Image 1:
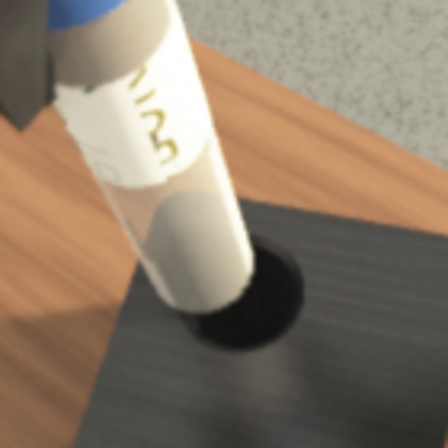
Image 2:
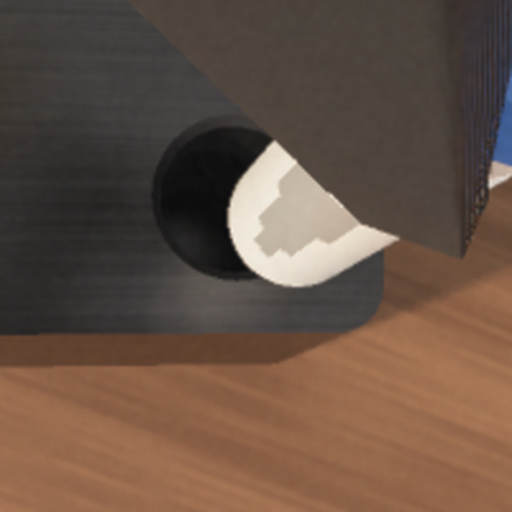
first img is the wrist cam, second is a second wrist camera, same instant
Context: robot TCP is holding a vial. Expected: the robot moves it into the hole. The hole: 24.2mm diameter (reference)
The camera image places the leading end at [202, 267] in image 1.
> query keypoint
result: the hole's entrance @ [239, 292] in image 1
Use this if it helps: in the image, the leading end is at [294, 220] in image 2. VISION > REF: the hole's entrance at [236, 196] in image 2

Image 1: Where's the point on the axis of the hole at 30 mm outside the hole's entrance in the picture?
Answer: [217, 230]
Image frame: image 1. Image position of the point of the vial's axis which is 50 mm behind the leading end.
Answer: [150, 147]
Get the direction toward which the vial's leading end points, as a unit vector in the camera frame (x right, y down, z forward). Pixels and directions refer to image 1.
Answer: [0.27, 0.40, 0.88]
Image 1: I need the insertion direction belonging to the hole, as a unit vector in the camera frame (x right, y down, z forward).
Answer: [0.27, 0.39, 0.88]
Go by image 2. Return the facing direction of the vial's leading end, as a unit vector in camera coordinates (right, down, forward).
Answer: [-0.36, 0.02, 0.93]
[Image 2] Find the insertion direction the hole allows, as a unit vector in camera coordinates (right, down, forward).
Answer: [-0.35, 0.02, 0.94]
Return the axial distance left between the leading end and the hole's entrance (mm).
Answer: 0 mm
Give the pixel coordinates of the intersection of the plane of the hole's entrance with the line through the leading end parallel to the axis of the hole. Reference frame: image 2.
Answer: [294, 220]
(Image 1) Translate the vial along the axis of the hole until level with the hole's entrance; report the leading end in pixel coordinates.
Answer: [202, 268]
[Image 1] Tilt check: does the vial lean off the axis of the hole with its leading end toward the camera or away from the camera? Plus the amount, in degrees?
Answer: toward, 1 degree
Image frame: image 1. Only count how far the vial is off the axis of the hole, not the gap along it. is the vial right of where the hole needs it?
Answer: no
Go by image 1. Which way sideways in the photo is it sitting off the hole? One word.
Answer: left
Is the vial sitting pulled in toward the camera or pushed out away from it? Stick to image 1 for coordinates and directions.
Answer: Pushed out away from the camera, 9 mm.
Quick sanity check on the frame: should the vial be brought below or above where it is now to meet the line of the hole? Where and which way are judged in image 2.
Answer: Above
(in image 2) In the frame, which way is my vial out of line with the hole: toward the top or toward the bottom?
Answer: bottom
